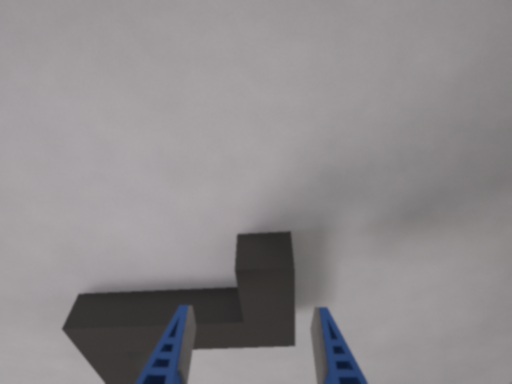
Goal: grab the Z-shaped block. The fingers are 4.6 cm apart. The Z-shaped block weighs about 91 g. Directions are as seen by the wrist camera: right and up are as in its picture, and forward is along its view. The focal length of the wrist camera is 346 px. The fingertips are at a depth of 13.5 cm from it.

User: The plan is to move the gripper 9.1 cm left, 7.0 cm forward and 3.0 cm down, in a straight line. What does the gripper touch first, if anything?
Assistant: The Z-shaped block

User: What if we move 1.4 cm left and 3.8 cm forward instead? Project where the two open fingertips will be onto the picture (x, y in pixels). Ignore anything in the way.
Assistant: [181, 288] and [272, 290]
